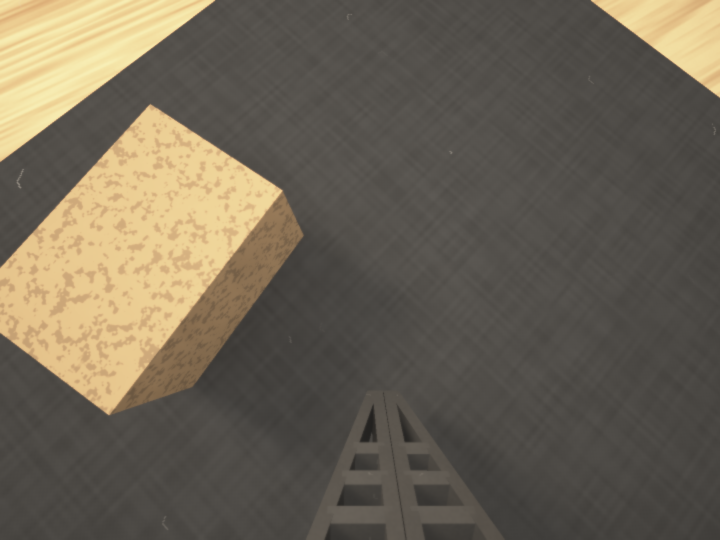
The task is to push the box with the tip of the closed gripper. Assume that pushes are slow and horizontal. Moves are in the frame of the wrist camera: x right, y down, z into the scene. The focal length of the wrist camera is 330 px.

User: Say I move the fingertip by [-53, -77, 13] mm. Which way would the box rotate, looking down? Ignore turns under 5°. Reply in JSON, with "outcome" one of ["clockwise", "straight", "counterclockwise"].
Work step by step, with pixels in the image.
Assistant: The push goes from [382, 402] to [231, 173].
In the image, it goes mostly up.
The center of mass is at [174, 262]. Projected to the push's height, it's at [182, 266].
The push's line passes right of the center of mass.
Pushing up, right of the center of mass, turns it counterclockwise.
Answer: {"outcome": "counterclockwise"}
